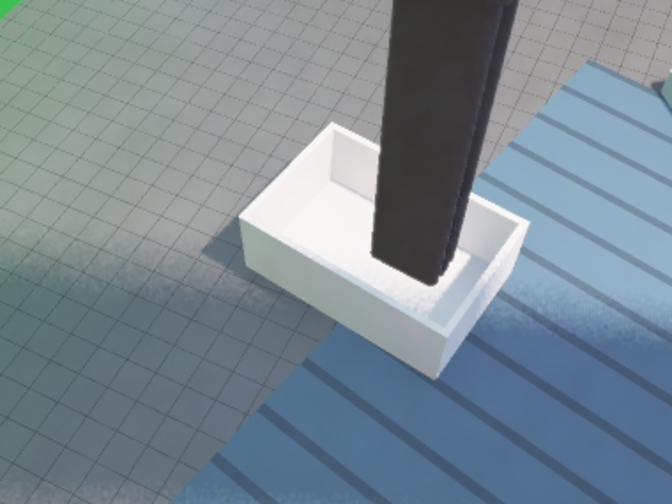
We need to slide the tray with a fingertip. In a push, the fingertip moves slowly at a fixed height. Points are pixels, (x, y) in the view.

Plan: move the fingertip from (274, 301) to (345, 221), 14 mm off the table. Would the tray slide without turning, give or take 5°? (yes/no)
no
